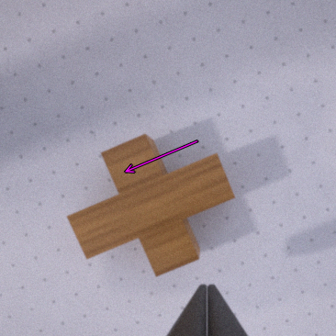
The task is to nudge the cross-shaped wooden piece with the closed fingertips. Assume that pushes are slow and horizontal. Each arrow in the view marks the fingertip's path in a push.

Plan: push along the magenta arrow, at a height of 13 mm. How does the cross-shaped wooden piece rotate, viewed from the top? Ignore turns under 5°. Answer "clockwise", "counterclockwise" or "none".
counterclockwise
